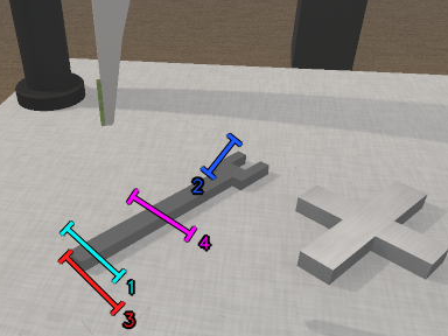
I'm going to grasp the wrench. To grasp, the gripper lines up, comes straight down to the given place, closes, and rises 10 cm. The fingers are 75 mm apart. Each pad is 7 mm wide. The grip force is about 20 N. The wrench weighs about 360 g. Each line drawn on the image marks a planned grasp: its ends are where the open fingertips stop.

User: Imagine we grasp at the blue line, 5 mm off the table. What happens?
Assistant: A finger catches its edge, and pushes it aside.
